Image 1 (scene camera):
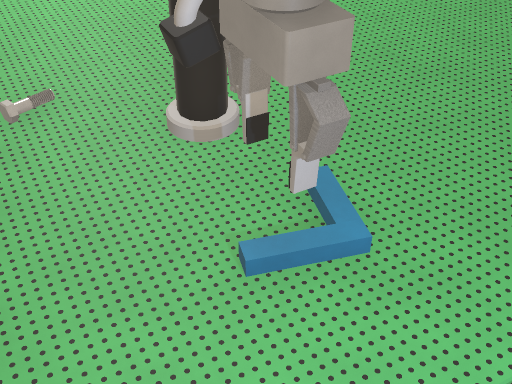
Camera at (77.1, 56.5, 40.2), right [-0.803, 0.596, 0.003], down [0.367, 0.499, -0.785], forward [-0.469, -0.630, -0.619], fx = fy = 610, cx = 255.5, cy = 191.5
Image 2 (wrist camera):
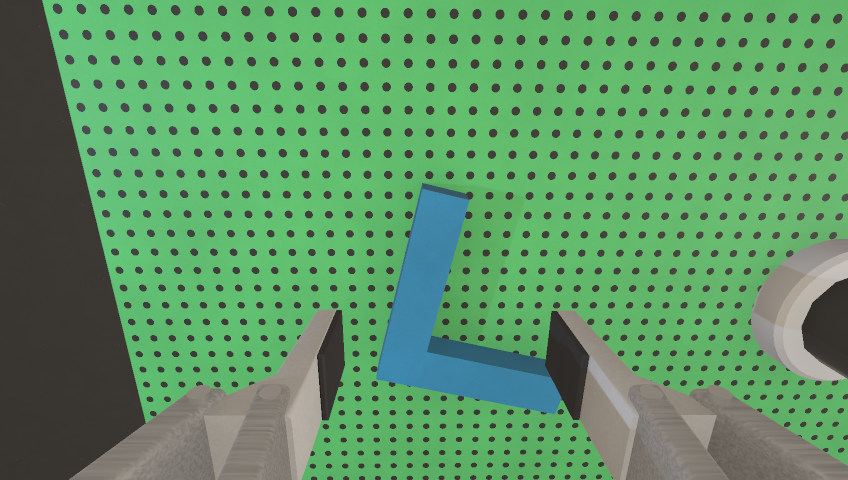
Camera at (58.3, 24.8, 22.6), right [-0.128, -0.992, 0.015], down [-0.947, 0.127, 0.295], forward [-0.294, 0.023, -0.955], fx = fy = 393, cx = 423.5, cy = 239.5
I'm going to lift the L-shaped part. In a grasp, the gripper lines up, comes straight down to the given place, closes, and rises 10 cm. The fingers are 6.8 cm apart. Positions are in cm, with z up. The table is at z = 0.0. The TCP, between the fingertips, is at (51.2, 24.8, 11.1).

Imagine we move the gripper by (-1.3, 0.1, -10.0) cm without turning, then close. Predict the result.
It's held firmly, and lifts cleanly.
